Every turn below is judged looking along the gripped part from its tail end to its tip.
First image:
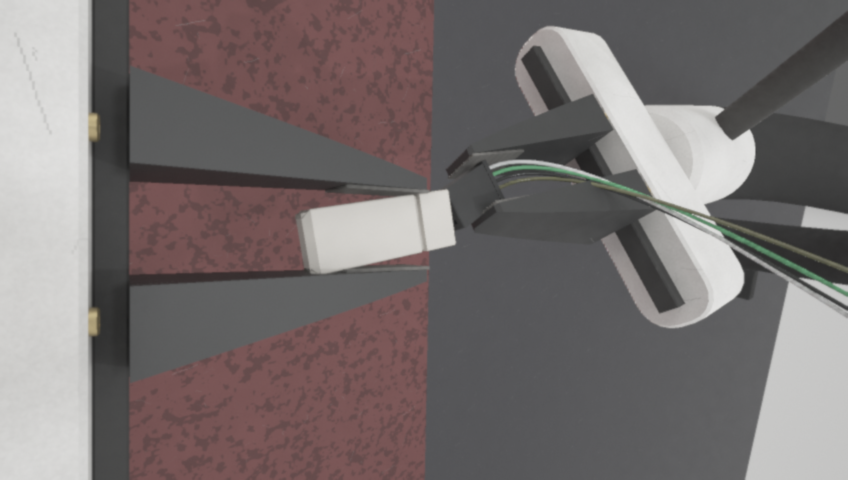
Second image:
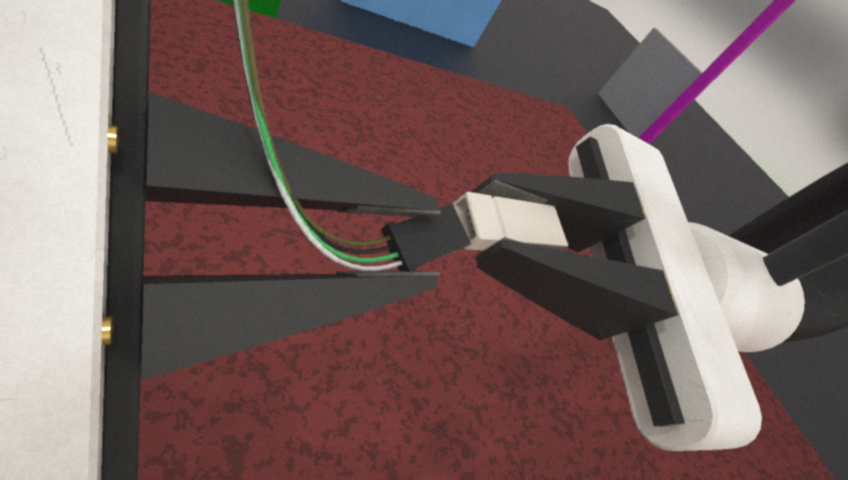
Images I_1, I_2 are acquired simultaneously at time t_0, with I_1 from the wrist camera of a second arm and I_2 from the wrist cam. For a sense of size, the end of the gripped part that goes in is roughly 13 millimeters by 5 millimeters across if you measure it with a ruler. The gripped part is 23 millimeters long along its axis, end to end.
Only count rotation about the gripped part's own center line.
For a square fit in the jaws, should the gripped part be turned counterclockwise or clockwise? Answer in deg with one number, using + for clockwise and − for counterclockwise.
16.2

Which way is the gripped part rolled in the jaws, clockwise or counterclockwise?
counterclockwise
